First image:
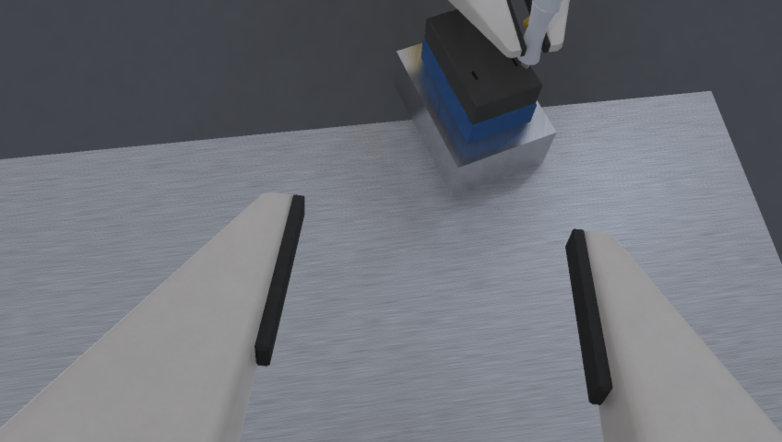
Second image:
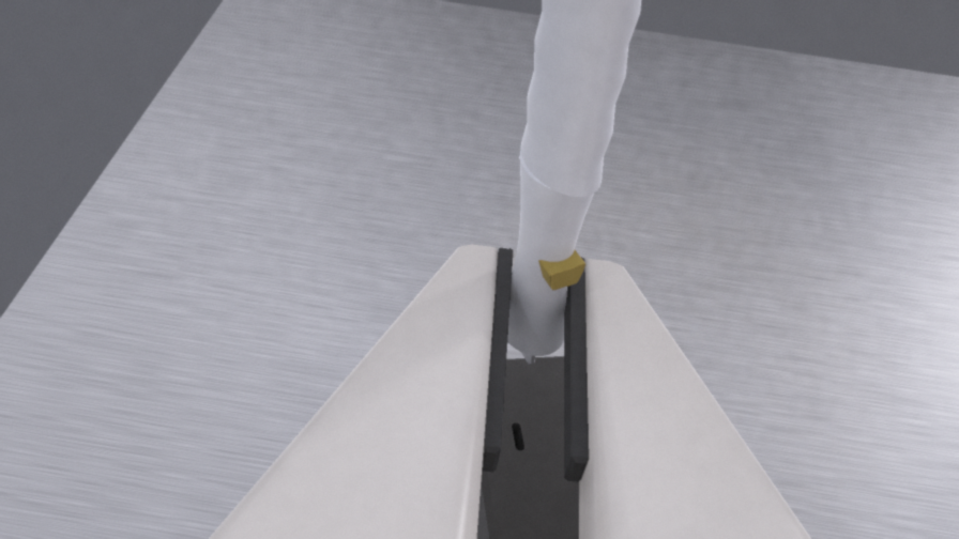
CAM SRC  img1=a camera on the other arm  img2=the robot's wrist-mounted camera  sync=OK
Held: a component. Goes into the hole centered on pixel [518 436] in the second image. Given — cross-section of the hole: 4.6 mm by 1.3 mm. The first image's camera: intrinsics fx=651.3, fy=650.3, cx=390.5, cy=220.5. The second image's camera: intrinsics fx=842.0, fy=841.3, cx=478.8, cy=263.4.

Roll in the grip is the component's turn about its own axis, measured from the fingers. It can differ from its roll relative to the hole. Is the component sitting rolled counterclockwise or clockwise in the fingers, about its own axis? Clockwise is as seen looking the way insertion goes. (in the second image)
Counterclockwise
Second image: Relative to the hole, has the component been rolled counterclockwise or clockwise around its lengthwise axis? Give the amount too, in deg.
18° counterclockwise
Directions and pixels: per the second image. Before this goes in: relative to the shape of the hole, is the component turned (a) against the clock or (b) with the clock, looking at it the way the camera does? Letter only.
a
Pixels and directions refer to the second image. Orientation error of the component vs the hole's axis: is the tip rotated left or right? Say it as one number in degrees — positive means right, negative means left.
+1
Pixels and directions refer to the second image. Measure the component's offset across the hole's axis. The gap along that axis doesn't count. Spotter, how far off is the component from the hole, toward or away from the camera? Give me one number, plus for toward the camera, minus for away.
-8.3 mm
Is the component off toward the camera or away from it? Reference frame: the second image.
away
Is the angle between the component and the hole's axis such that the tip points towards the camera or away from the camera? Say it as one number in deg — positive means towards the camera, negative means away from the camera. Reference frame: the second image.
0
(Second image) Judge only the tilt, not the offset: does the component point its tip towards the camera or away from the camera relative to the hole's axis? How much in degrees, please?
0°
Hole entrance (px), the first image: (514, 62)
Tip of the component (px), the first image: (523, 66)
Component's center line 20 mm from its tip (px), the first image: (535, 32)
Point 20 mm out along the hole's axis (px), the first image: (524, 29)
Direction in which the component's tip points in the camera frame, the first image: [-0.04, 0.43, 0.90]
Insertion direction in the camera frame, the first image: [-0.02, 0.42, 0.91]
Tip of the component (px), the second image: (526, 356)
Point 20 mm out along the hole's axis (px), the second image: (537, 349)
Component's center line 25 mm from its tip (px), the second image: (548, 230)
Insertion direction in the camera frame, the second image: [-0.08, 0.69, 0.72]
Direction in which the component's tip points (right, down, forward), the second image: [-0.07, 0.68, 0.73]
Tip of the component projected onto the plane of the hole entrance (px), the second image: (519, 387)
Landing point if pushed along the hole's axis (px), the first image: (520, 78)
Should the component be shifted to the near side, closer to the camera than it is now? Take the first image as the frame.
No
